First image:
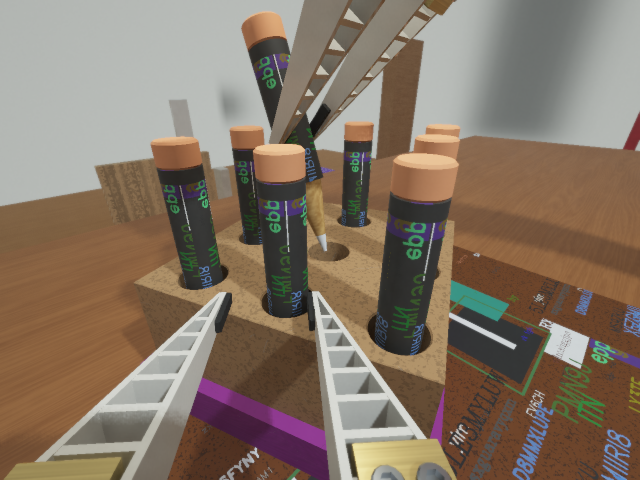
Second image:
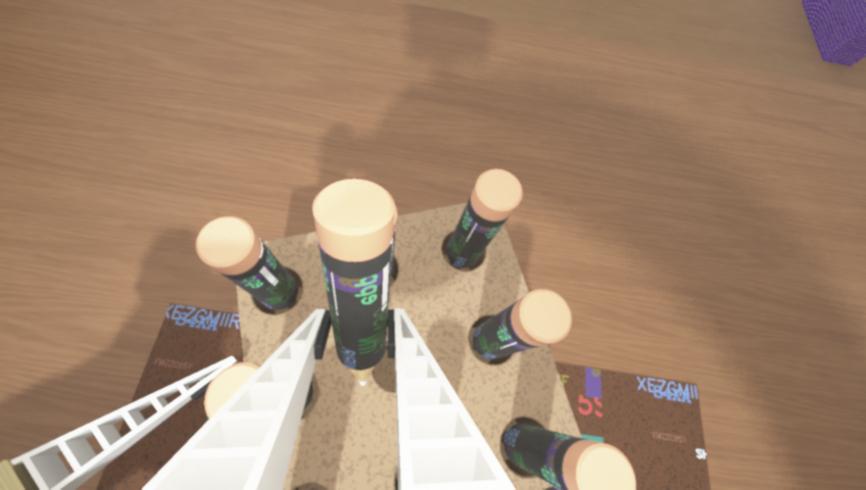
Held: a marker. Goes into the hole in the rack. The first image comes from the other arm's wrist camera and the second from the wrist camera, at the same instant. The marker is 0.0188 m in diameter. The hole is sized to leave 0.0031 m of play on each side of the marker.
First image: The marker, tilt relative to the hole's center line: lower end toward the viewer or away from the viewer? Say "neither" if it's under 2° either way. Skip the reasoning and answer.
toward
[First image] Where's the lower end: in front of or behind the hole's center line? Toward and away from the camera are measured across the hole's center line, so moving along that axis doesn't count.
in front
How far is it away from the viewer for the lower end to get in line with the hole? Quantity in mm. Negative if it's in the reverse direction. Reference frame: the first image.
18
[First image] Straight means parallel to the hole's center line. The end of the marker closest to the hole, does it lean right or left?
It leans right.
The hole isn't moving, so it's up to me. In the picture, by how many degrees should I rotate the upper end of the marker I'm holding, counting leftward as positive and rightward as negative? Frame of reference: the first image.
-16°
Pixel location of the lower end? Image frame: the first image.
(325, 250)
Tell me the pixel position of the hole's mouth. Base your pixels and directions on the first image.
(328, 250)
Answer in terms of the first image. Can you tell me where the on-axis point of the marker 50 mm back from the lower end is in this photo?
(299, 158)
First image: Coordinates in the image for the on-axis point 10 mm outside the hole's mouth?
(328, 235)
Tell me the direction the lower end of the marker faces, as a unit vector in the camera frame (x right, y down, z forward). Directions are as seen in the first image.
[0.27, 0.94, 0.23]
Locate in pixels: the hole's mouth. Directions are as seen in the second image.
(396, 364)
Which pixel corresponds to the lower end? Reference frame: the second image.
(363, 383)
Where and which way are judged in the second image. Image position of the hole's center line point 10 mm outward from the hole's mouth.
(397, 363)
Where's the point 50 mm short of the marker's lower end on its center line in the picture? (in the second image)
(360, 330)
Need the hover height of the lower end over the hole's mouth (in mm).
10 mm
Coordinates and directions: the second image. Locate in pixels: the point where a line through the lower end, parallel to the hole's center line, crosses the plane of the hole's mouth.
(364, 383)
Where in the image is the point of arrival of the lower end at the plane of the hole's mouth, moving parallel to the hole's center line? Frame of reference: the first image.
(325, 265)
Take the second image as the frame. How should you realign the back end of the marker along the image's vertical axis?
Tilt it down
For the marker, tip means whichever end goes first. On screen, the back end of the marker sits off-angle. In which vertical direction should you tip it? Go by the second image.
Down
